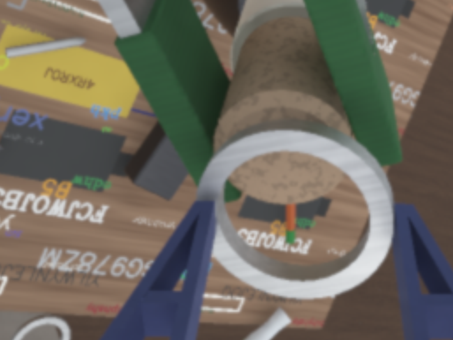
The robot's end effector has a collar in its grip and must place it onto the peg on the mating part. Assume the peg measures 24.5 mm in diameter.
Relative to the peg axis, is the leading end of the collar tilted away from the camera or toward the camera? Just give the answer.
Away
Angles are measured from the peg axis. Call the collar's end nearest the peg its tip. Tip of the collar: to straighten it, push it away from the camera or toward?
Toward
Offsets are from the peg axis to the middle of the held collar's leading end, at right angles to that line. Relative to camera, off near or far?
Far
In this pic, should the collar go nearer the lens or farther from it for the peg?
Nearer
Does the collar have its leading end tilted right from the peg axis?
Yes
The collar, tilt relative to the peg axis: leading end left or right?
Right
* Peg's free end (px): (282, 156)
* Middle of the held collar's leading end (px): (297, 203)
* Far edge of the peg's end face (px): (278, 202)
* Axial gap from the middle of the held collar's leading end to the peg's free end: 3 mm
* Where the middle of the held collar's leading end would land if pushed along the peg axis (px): (297, 194)
